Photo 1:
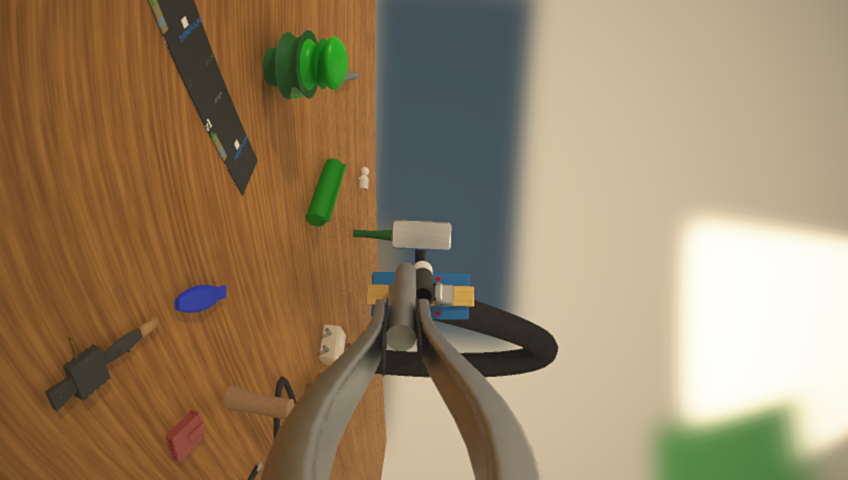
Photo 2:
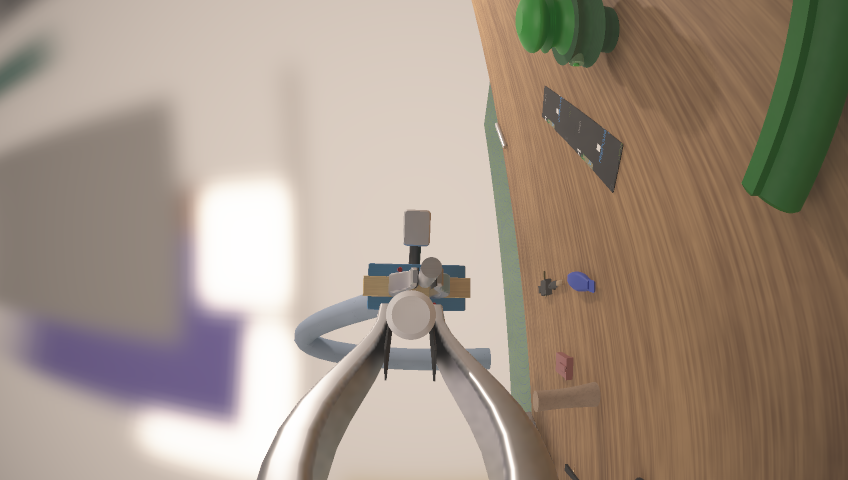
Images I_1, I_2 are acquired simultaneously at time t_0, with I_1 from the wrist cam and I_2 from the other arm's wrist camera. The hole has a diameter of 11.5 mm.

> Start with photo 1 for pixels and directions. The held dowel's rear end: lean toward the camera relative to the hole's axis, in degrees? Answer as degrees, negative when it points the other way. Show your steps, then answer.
If it were straight, the held dowel would be seen about 20° from end-on
It's seen about 19° from end-on
Its rear end leans 20 - 19 = 1° toward the camera, so its tip points away from the camera
Final answer: 1

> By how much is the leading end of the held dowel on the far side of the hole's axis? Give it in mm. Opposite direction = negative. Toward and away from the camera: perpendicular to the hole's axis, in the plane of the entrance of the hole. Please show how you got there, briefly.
Tip at (405, 272), hole at (422, 296)
Gap along the axis ≈ 27.2 mm
Pushed straight in, it lands at (407, 257)
Its miss has a component of 38.5 px toward the camera
Scale that way ≈ 1.48 px/mm
Offset = 38.5 / 1.48 = 26.0 mm
Final answer: -26.0
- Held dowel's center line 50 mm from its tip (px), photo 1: (403, 309)
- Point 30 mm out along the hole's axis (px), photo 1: (423, 317)
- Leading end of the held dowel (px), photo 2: (431, 267)
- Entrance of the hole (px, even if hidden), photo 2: (410, 316)
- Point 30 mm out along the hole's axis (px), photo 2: (410, 317)
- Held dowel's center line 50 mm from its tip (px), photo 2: (426, 276)
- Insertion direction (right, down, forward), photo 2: [0.02, -0.23, -0.97]
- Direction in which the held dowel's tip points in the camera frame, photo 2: [0.02, -0.21, -0.98]
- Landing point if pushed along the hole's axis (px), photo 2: (434, 258)

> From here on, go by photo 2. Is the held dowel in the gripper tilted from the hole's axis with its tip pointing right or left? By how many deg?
0°

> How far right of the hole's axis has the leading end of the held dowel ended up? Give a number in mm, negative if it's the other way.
10.7

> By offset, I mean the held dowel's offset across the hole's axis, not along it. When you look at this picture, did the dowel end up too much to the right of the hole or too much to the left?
right
